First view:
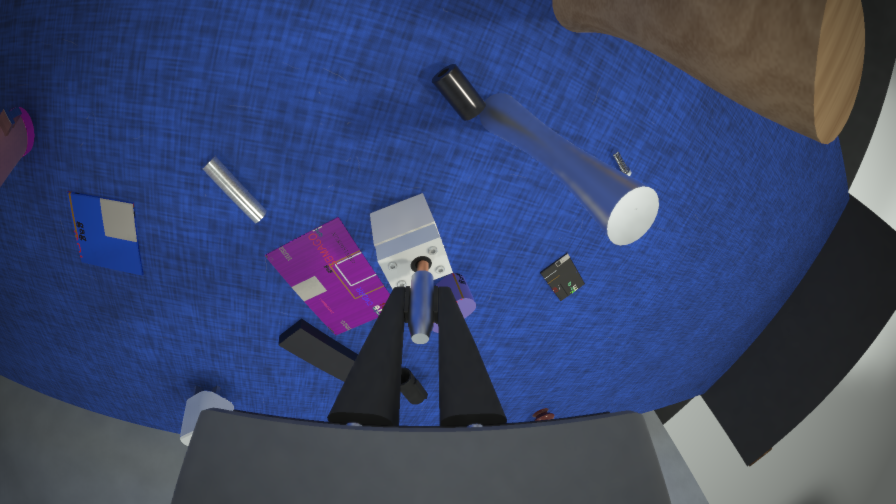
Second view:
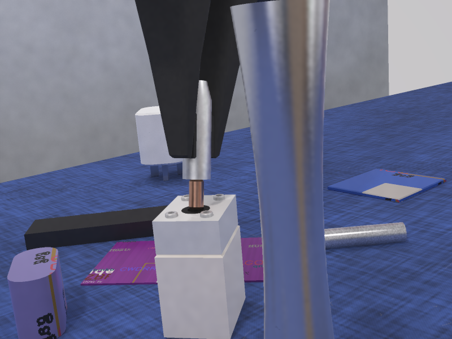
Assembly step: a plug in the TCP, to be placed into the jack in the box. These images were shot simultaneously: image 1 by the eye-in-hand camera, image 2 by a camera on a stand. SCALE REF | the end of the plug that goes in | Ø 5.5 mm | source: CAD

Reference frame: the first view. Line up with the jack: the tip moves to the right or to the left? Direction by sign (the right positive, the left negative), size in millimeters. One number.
-1
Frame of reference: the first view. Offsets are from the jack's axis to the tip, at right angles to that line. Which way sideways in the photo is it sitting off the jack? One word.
right
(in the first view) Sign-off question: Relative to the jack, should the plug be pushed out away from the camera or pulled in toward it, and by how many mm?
Out away from the camera, 1 mm
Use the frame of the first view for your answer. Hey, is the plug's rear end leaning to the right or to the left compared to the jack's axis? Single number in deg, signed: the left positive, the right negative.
13
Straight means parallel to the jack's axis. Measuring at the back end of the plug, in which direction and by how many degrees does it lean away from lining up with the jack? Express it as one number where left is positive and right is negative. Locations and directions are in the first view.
+13°
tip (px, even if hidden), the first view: (423, 263)
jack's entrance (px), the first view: (421, 264)
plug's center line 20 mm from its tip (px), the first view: (421, 292)
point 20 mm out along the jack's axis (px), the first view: (429, 291)
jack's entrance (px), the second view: (195, 209)
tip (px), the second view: (196, 208)
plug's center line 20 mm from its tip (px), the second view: (196, 154)
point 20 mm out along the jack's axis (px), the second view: (190, 156)
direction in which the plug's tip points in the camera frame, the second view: [-0.02, 1.00, 0.03]
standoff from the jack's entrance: 1 mm
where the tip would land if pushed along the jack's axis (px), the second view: (196, 210)
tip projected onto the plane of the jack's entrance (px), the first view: (422, 263)
